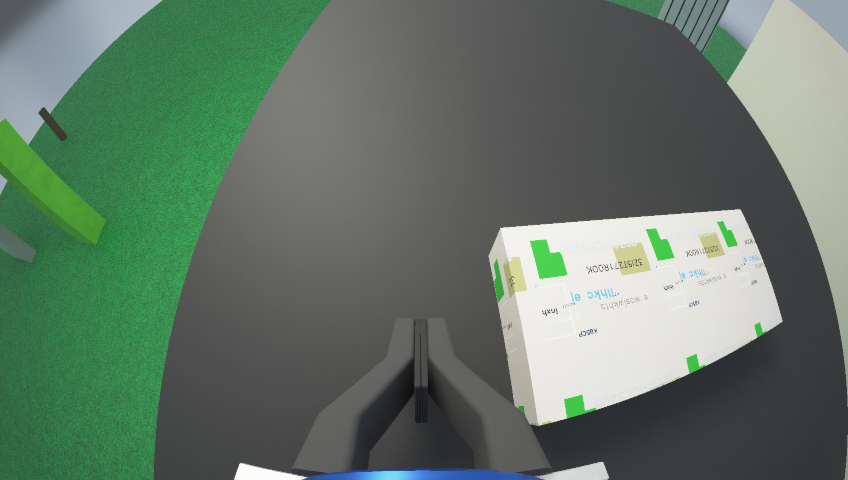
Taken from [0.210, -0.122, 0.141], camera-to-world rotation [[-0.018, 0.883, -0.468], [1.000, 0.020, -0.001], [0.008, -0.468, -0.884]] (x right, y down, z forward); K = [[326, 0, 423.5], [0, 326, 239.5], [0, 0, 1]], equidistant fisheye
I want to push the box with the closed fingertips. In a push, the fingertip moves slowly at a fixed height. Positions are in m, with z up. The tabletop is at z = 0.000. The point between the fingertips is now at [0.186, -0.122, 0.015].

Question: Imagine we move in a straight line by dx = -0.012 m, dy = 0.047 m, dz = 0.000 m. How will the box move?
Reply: It slides along with almost no turn.

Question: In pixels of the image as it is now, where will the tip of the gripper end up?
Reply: [534, 309]

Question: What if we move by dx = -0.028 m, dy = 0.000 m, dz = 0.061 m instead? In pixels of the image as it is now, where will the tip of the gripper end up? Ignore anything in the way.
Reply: [423, 179]

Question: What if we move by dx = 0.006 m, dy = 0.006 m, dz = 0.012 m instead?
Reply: [437, 349]

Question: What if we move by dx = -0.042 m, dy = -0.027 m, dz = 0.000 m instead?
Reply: [361, 240]

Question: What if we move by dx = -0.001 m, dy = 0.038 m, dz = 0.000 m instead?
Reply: [517, 336]

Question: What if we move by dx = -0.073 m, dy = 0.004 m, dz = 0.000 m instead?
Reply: [433, 186]

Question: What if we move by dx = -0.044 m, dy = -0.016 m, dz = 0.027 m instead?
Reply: [381, 202]
